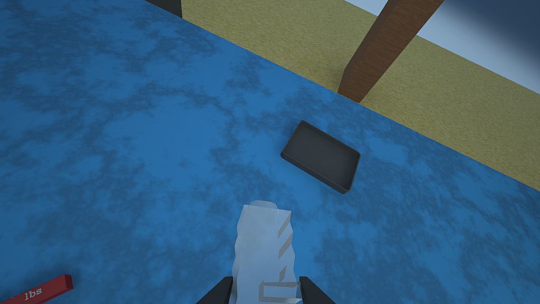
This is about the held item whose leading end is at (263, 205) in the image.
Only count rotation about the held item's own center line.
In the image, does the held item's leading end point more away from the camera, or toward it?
away

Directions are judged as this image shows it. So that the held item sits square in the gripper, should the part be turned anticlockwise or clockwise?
anticlockwise

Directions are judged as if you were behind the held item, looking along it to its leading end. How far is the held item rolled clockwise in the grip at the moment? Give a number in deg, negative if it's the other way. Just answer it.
14
